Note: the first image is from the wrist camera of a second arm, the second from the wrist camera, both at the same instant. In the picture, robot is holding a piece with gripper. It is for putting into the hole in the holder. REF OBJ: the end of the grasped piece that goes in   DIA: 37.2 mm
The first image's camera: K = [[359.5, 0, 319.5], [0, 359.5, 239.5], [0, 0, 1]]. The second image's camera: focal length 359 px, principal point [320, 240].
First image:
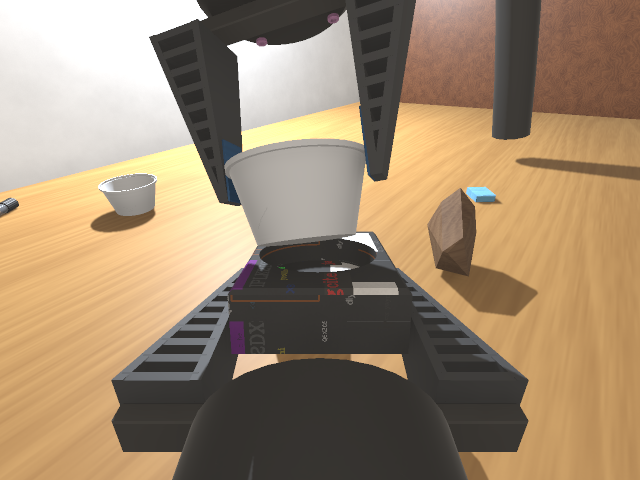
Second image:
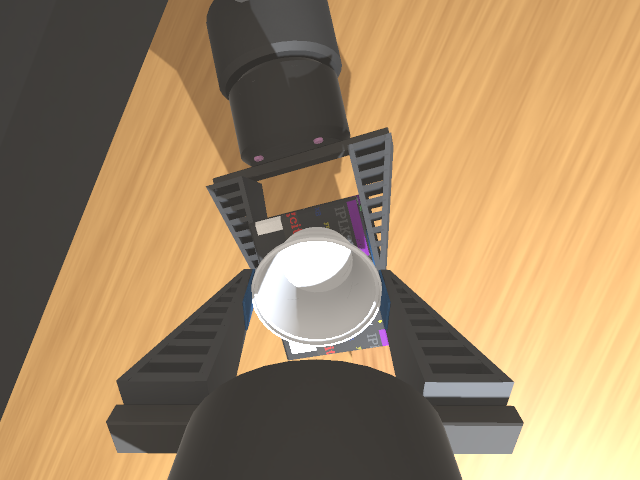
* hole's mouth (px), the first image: [318, 252]
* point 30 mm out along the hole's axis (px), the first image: [317, 181]
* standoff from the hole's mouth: 9 mm
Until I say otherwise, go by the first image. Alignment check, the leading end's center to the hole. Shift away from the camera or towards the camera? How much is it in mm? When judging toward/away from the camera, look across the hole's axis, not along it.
16 mm away
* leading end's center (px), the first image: [307, 240]
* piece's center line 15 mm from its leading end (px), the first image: [302, 201]
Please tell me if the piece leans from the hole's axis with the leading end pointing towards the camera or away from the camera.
towards
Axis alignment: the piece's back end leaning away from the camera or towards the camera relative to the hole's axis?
away
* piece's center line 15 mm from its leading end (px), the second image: [316, 277]
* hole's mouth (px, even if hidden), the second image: [320, 286]
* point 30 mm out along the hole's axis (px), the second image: [307, 307]
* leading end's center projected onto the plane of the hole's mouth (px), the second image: [320, 257]
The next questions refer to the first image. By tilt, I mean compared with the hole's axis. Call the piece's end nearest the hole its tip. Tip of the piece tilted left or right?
Right
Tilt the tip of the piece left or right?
Left
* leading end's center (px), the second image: [316, 261]
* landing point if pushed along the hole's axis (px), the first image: [307, 263]
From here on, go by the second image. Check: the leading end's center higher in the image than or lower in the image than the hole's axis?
higher
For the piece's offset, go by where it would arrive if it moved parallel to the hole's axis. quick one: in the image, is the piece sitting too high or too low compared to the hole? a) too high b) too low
a
